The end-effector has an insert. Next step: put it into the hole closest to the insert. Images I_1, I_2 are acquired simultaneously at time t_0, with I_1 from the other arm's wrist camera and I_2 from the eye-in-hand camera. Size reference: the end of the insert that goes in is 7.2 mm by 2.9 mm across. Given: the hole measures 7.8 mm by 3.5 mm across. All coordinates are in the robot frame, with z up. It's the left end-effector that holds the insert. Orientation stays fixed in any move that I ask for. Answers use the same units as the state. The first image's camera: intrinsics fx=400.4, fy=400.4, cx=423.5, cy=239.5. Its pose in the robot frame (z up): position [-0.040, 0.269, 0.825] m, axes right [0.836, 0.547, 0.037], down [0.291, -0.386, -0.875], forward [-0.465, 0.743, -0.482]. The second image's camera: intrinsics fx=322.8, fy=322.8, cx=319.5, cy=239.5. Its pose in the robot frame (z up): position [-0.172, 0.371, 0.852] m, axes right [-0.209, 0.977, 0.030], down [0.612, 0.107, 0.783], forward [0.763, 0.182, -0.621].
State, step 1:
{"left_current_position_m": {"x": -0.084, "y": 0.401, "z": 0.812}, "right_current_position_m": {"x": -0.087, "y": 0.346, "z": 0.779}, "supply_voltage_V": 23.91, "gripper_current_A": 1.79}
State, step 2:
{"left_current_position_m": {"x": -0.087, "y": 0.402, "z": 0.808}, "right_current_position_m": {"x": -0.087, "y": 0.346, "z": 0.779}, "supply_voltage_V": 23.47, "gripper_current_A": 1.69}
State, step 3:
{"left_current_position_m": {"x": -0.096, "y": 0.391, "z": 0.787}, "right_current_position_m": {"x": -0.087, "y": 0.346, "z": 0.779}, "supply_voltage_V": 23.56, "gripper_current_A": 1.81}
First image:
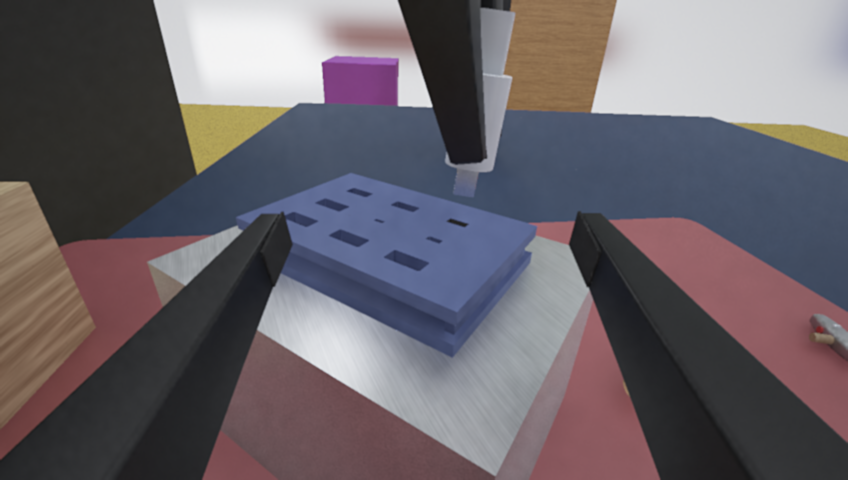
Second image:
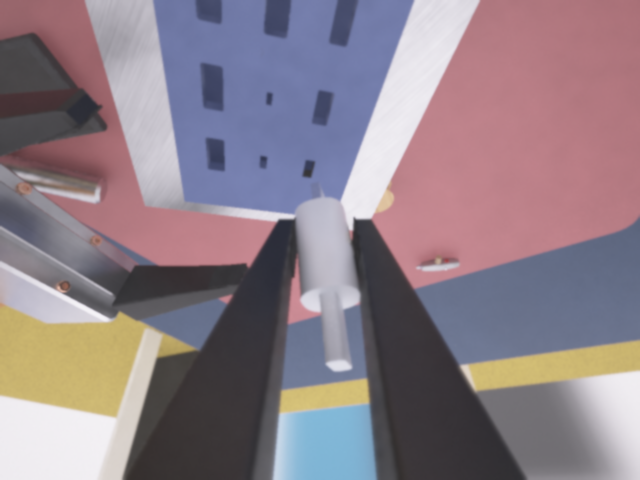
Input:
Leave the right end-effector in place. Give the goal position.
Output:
{"x": -0.087, "y": 0.346, "z": 0.779}
